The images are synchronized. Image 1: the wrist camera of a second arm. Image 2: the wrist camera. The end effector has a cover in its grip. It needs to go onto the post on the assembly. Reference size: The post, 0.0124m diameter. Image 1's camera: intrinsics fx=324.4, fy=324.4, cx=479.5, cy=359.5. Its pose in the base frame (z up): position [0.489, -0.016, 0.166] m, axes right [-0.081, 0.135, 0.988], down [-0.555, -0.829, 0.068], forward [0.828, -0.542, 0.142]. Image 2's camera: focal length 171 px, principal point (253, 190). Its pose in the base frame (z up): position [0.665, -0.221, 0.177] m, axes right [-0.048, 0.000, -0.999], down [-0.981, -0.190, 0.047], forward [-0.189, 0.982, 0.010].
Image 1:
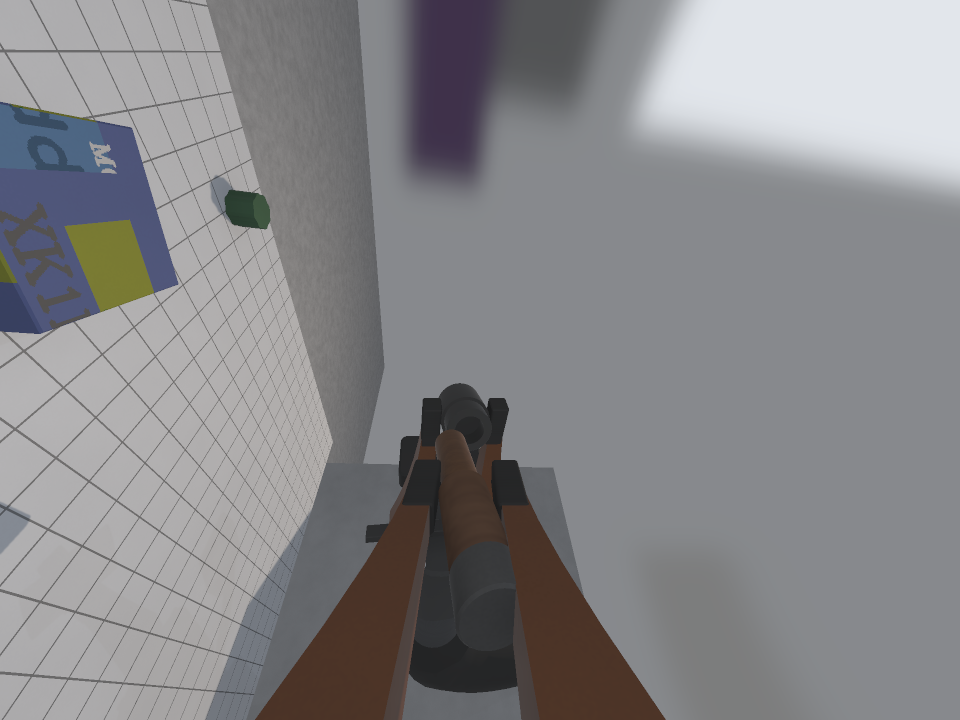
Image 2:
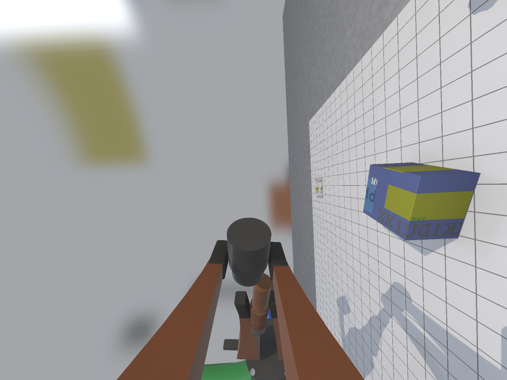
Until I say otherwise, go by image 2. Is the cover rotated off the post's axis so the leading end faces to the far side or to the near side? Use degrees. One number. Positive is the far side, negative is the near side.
-0.2
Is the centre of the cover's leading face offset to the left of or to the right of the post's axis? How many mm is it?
left, 10.2 mm
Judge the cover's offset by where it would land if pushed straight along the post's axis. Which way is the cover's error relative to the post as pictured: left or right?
Left
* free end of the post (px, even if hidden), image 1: (450, 442)
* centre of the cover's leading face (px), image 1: (469, 430)
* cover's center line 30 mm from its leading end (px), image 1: (460, 406)
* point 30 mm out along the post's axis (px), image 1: (442, 415)
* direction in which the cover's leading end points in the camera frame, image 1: [0.20, 0.21, -0.96]
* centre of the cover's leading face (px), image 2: (248, 270)
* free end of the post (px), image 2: (262, 281)
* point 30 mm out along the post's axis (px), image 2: (266, 253)
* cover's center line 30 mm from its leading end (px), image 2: (248, 238)
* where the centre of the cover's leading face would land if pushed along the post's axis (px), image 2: (247, 280)
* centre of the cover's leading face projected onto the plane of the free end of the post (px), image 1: (474, 442)
